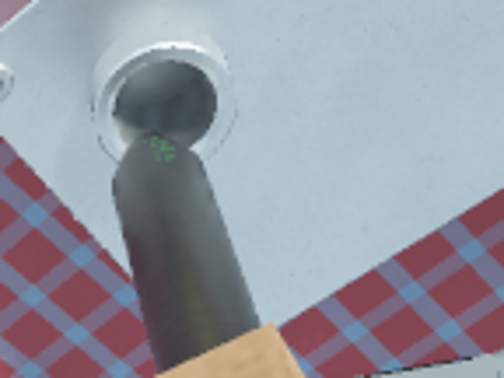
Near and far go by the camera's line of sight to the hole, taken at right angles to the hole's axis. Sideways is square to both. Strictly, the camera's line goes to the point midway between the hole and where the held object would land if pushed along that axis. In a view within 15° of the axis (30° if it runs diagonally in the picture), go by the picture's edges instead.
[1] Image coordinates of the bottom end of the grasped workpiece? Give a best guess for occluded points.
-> (149, 154)

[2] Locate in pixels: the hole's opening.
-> (165, 112)

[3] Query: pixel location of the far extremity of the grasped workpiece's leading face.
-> (155, 174)

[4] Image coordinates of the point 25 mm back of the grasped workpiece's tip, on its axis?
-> (178, 248)

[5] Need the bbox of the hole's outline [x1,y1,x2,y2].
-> [113, 63, 218, 159]

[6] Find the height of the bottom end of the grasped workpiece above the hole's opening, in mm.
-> 10.1

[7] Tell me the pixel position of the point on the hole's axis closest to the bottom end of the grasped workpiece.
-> (174, 141)

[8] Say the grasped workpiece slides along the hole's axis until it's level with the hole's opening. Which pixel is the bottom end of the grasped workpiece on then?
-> (142, 125)

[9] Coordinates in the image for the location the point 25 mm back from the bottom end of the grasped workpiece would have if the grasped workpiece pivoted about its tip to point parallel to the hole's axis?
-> (172, 239)

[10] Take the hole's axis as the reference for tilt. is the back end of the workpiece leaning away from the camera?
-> yes

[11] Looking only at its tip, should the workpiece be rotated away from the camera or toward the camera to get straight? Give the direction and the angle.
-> Away from the camera, 4°
